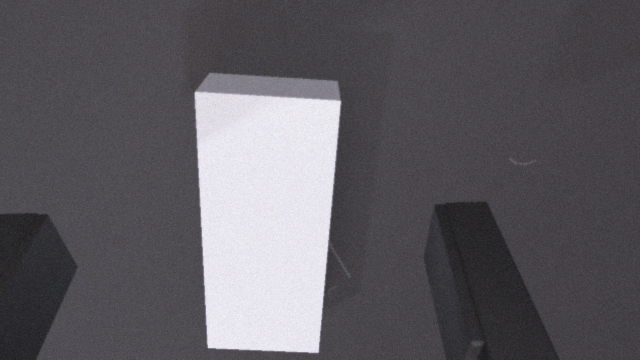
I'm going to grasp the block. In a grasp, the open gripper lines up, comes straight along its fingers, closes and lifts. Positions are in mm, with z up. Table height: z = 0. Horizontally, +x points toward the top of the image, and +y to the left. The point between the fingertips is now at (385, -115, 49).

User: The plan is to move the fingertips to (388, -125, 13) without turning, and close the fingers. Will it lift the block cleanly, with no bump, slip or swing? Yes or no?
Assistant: Yes

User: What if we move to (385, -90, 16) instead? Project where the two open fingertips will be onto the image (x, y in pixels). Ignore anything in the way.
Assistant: (29, 179) and (318, 171)

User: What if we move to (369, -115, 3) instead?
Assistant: (139, 205) and (394, 199)

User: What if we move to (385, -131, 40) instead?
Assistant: (141, 220) and (480, 211)

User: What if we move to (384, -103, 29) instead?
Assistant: (54, 202) and (366, 194)

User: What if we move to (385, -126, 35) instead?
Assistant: (128, 210) and (455, 202)
